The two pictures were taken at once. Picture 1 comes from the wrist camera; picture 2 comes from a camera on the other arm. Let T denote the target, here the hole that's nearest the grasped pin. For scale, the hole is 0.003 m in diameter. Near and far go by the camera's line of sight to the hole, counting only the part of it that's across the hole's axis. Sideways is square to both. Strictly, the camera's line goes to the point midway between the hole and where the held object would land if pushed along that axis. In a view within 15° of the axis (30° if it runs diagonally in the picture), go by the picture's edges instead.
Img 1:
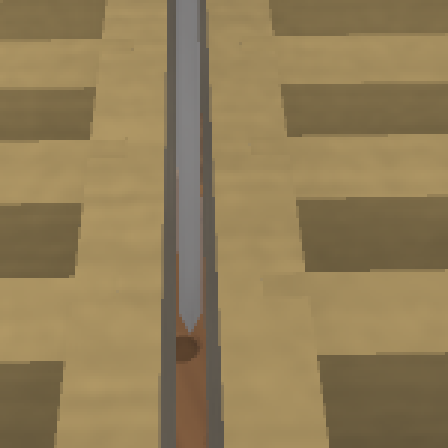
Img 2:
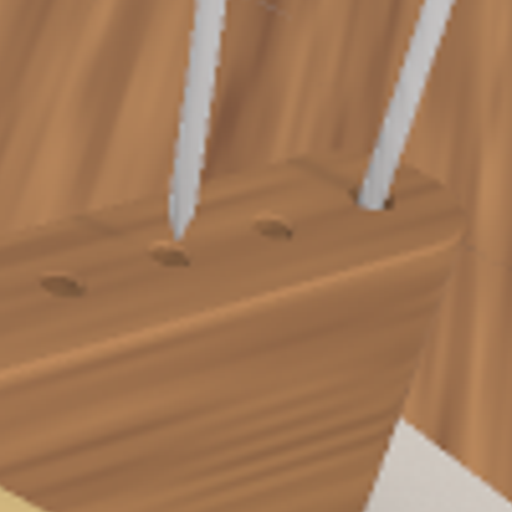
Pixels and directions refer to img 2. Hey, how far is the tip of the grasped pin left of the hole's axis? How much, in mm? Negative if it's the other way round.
0
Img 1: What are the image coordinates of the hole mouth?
(181,346)
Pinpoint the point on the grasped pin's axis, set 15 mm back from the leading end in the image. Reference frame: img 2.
(199,87)
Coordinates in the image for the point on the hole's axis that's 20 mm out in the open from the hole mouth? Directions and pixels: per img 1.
(165,176)
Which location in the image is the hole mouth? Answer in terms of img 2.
(170,254)
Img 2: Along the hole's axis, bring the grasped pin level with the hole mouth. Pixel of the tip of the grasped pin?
(170,261)
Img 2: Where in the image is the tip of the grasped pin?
(177,239)
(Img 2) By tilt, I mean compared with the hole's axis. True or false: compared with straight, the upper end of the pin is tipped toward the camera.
True
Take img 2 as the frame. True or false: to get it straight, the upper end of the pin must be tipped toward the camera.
False
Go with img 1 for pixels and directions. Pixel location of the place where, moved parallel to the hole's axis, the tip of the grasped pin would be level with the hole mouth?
(192,348)
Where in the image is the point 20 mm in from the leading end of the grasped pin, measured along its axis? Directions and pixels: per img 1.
(189,184)
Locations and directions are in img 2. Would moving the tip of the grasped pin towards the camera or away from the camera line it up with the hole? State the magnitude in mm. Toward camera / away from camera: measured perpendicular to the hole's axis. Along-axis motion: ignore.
1 mm away
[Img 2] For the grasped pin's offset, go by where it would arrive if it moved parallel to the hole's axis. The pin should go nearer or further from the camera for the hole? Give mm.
Further, 1 mm.
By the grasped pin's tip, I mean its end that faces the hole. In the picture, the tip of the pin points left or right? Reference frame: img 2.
right
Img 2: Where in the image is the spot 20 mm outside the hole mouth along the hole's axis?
(233,39)
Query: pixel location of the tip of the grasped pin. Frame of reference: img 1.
(190,331)
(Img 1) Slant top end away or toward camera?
away
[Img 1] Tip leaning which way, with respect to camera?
Away from the camera.
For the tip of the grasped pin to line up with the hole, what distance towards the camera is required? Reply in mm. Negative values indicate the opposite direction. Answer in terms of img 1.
0
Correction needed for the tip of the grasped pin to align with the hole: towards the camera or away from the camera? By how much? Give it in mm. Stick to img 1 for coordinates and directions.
0 mm
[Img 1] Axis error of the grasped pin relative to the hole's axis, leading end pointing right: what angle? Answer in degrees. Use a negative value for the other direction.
-3
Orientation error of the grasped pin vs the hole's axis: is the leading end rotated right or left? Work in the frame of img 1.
left
